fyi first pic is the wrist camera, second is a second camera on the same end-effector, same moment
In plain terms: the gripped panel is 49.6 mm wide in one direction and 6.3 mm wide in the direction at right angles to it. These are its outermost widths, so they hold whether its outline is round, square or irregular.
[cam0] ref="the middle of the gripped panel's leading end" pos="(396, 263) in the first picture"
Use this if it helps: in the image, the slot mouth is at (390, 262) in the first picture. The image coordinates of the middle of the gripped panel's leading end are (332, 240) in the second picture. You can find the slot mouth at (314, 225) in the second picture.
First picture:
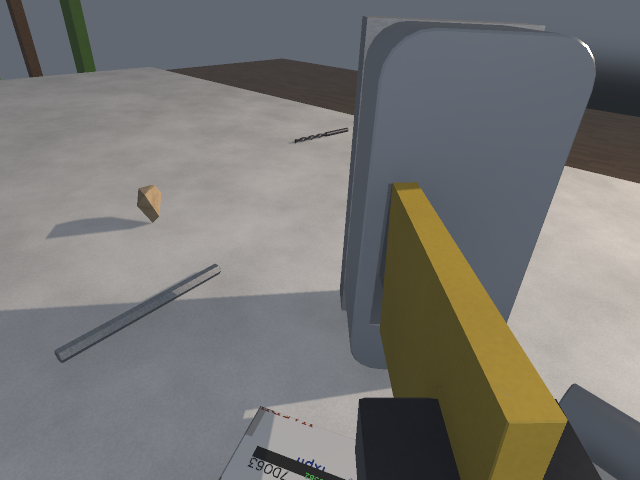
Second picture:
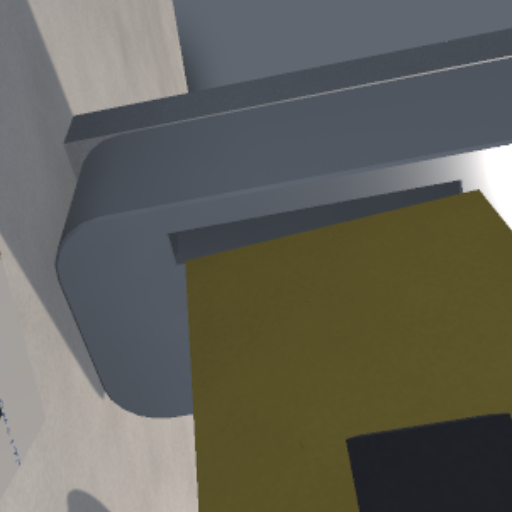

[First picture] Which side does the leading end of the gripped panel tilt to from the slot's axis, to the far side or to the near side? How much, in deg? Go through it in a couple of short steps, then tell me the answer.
If it were straight, the gripped panel would be seen about 36° from end-on
It's seen about 33° from end-on
Its back end leans 36 - 33 = 3° to the near side, so its leading end points to the far side
Final answer: 3° to the far side

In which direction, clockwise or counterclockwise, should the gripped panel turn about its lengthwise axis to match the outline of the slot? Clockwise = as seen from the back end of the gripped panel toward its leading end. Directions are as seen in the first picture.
clockwise

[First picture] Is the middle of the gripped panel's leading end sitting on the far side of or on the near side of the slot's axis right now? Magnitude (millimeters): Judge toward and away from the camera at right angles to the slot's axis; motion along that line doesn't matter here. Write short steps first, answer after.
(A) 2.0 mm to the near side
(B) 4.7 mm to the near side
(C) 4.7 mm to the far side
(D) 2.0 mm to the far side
The first picture: leading end at (396, 263), slot at (390, 262)
The second picture: leading end at (332, 240), slot at (314, 225)
Let g be the gap along the axis, d the offset away from the first picture's camera, and s the offset to the right in the first picture
s ≈ 1.6 mm
In the first picture it looks 0.8 mm out along the axis: 0.58 g + 0.81 d - 0.01 s = 0.8
In the second picture it looks 2.4 mm across the axis (right is positive): -0.96 d + 0.28 s = 2.4
Solving: g = 4.2 mm, d = -2.0 mm
Final answer: A

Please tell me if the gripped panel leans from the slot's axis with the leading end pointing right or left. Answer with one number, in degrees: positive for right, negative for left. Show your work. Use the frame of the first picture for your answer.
Leading end at (396, 263)
50 mm back along its center line: (445, 409)
If it were straight, that would be at (443, 417)
The difference has a component of 4.0 px right
At about 5.61 px/mm, that's 4.0 / 5.61 = 0.7 mm
Its back end leans asin(0.7 / 50) = 1° that way, so its leading end points left
Final answer: -1
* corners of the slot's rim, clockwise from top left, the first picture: (389, 184), (414, 185), (390, 324), (370, 324)
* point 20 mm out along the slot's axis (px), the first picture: (402, 305)
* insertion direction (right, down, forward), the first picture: [-0.01, -0.51, 0.86]
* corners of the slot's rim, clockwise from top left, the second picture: (167, 234), (460, 181), (460, 215), (177, 266)
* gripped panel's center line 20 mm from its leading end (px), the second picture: (362, 318)
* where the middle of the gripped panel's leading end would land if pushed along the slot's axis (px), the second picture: (328, 226)
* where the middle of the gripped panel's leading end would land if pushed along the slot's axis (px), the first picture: (393, 255)

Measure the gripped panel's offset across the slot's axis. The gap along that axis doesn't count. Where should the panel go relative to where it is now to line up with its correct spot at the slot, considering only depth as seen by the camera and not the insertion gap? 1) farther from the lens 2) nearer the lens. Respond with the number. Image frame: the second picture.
2

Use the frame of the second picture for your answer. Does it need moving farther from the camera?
No.
